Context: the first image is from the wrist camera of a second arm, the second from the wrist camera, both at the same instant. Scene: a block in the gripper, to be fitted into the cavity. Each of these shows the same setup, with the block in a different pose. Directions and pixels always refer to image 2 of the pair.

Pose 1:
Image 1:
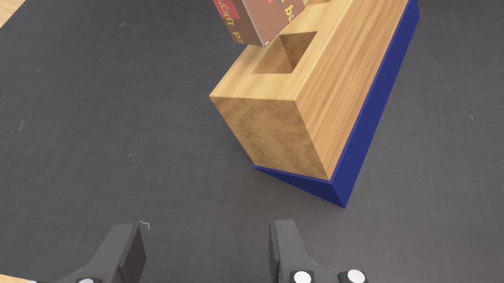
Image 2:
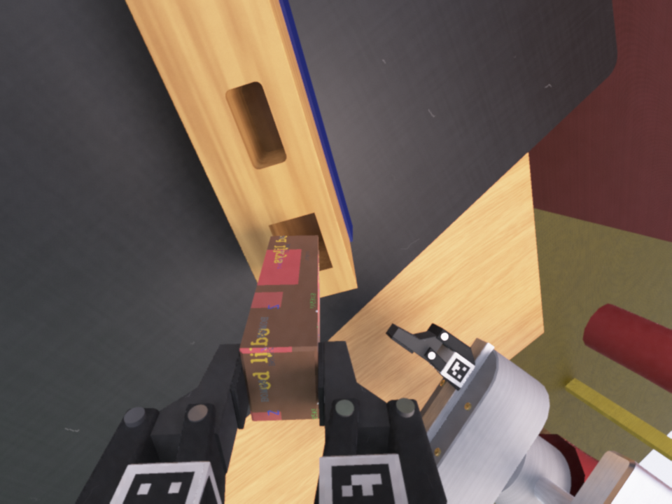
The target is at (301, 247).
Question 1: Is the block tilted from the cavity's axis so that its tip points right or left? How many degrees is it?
0.0°

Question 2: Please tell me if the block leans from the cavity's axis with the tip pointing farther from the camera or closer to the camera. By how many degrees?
0.0°

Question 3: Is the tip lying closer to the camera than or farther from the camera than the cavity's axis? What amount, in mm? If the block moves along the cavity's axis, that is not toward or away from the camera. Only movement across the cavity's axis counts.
1.0 mm farther

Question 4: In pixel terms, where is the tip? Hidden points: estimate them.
(296, 263)

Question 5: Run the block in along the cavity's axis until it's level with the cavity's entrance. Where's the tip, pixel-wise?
(298, 248)

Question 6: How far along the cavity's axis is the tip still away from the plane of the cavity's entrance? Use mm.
15.9 mm

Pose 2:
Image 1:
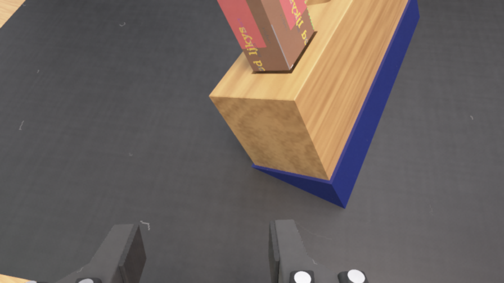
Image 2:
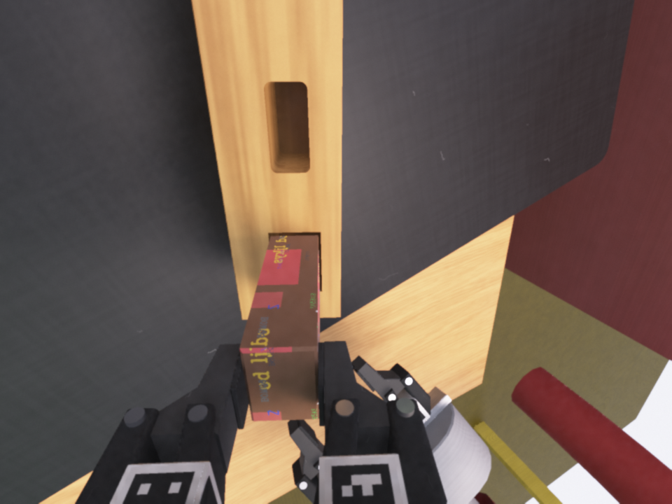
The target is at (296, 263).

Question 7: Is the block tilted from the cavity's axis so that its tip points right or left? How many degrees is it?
0.0°

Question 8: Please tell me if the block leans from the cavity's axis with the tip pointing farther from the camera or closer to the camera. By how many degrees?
0.0°

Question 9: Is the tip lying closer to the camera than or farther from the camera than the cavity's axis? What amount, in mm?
0.0 mm

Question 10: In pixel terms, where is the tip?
(296, 263)

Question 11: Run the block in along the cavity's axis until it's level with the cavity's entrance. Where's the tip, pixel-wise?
(296, 263)

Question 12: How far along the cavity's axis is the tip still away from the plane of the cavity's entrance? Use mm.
0.2 mm

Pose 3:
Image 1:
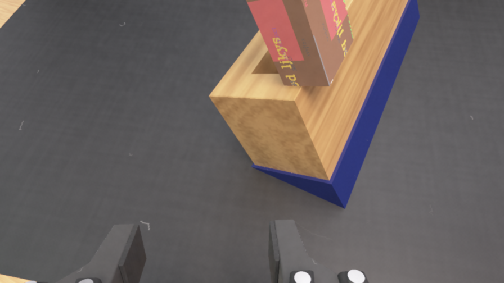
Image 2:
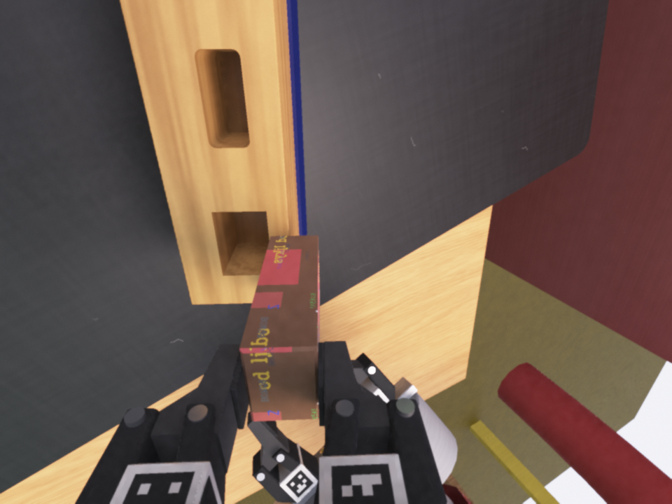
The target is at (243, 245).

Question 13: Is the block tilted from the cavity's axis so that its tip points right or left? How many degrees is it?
0.0°

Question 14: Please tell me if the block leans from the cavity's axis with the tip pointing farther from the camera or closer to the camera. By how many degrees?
0.0°

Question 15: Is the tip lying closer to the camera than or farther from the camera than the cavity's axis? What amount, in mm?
3.1 mm farther

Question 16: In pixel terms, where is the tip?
(296, 263)

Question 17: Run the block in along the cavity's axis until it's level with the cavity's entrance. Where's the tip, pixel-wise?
(296, 263)

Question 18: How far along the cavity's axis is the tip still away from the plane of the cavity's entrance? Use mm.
0.2 mm

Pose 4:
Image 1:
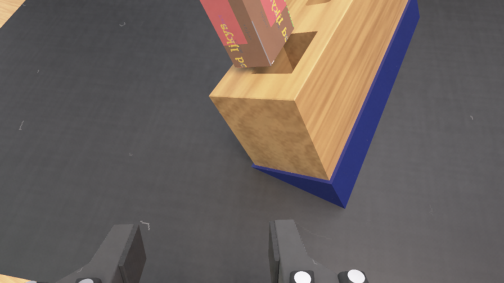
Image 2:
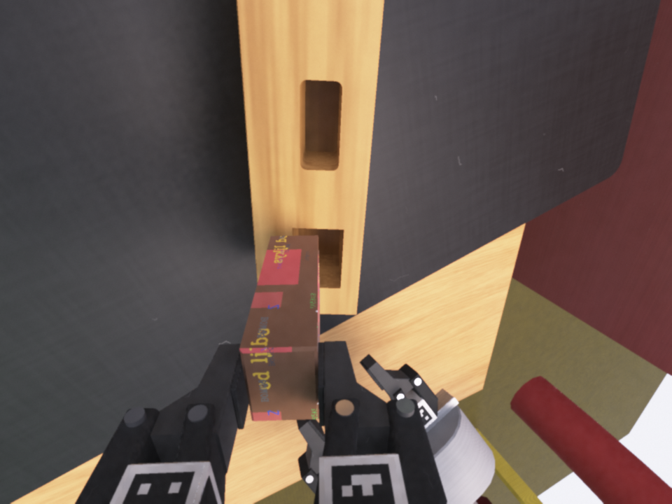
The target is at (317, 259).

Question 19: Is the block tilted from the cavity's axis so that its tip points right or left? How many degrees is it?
1.4° left

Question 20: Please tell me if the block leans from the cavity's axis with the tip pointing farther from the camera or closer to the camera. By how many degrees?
0.3° farther

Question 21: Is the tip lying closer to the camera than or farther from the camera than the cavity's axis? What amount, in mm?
1.7 mm farther

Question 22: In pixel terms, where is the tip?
(296, 263)

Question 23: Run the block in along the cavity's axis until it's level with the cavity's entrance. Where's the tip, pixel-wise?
(296, 260)

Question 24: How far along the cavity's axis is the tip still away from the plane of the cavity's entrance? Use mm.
3.3 mm

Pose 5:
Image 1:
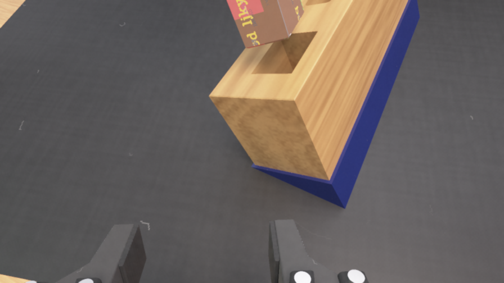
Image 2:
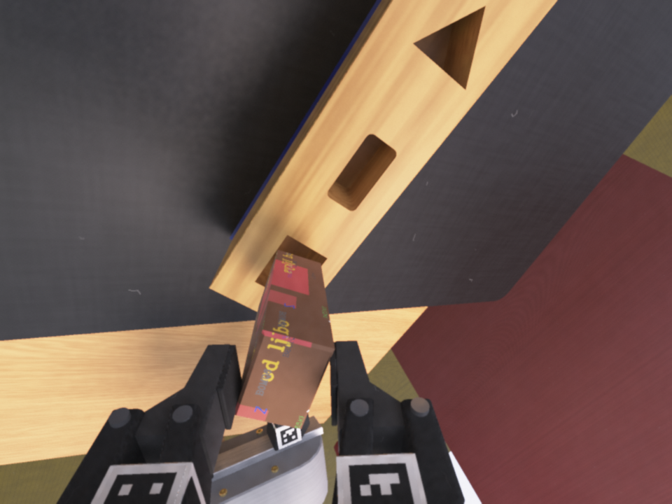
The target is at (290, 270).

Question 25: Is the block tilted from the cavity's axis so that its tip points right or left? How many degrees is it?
1.5° left

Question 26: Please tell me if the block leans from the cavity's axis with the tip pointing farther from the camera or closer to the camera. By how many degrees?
10.0° farther

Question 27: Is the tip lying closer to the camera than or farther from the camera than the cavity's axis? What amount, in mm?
0.2 mm farther

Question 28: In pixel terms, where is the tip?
(289, 283)

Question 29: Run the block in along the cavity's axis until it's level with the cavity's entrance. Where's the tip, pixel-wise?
(291, 270)

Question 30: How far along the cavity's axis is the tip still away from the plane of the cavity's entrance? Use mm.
12.8 mm
